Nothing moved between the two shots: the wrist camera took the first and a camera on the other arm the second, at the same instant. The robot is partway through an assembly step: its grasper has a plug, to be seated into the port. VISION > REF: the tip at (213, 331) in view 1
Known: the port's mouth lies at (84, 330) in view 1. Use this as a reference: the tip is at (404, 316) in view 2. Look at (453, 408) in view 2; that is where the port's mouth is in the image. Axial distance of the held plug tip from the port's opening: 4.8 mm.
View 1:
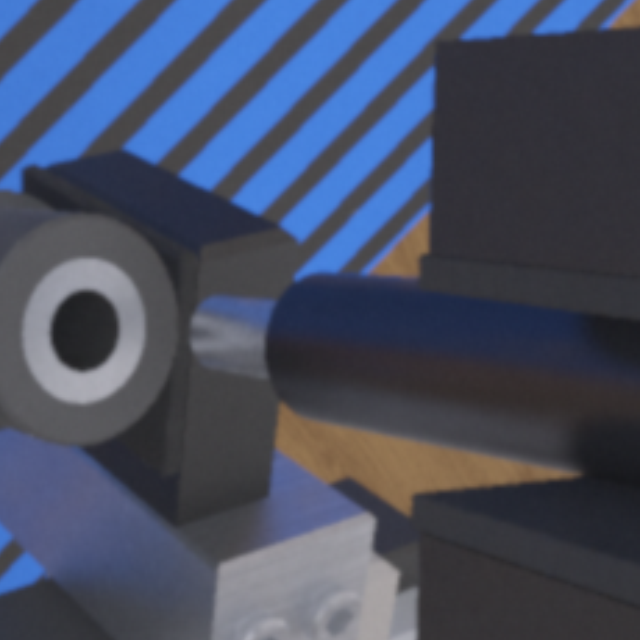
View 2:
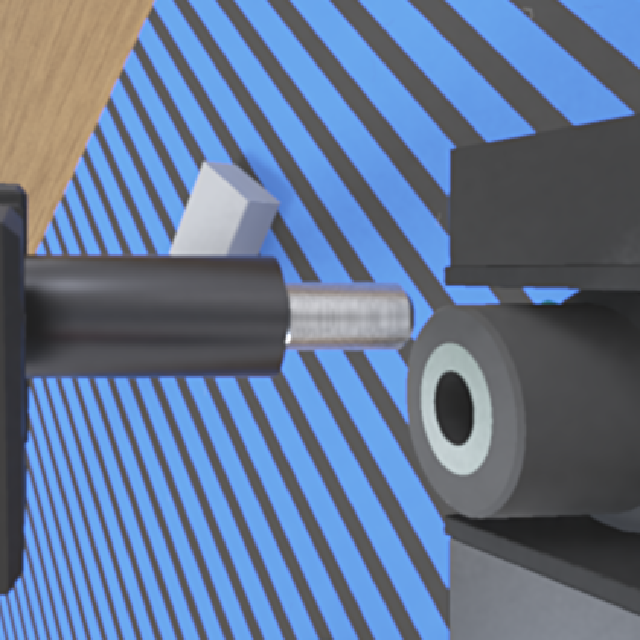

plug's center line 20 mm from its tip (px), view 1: (434, 360)
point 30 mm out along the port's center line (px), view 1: (403, 400)
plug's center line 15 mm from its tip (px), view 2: (222, 316)
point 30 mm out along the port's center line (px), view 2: (95, 415)
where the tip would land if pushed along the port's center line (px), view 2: (461, 315)
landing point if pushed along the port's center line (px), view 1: (171, 324)
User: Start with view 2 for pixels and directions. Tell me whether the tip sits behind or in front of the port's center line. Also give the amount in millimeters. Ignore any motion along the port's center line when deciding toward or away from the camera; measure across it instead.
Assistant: 2 mm in front
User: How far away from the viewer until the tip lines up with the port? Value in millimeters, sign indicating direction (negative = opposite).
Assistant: +2
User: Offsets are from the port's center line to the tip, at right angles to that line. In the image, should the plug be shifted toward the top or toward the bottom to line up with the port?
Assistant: Toward the bottom
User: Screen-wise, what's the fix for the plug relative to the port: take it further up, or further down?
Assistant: Take it further down on the screen.
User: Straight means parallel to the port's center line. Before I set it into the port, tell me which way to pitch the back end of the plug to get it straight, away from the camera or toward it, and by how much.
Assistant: Toward the camera by 2°
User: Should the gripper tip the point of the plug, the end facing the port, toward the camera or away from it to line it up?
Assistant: Away from it
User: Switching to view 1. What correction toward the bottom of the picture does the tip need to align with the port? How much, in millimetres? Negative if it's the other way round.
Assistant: +2
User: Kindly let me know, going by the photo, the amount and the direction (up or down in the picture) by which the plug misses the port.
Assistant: Up, 2 mm
